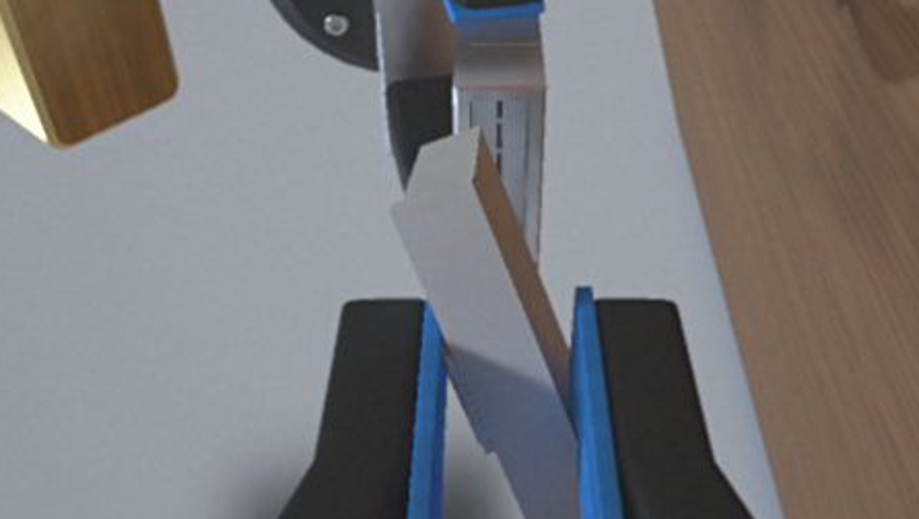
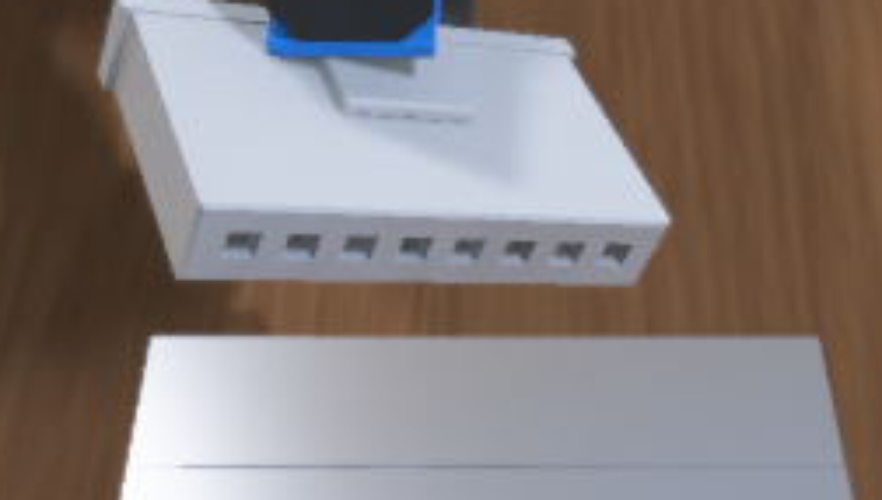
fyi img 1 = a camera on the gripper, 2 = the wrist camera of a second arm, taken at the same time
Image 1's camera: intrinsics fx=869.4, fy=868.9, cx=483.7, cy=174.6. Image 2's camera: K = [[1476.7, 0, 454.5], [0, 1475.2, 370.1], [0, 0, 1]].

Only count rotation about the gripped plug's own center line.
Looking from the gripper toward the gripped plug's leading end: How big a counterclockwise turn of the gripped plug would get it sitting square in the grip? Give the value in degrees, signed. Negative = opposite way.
-21
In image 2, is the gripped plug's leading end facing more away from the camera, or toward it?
toward
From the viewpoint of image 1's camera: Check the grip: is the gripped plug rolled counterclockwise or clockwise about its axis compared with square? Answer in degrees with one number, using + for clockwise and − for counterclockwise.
-21
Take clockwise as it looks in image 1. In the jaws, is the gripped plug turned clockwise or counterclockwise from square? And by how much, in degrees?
21° counterclockwise
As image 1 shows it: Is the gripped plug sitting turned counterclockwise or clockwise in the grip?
counterclockwise
